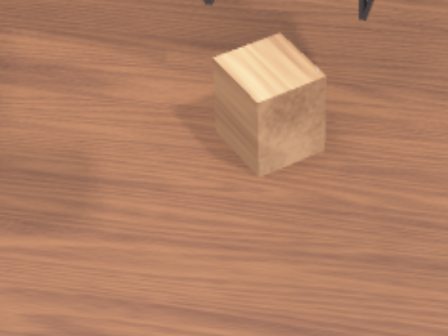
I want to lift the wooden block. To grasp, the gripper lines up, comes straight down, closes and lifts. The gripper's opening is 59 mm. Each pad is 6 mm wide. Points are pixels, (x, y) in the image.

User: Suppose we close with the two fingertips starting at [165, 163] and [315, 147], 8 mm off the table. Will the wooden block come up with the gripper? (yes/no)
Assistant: no
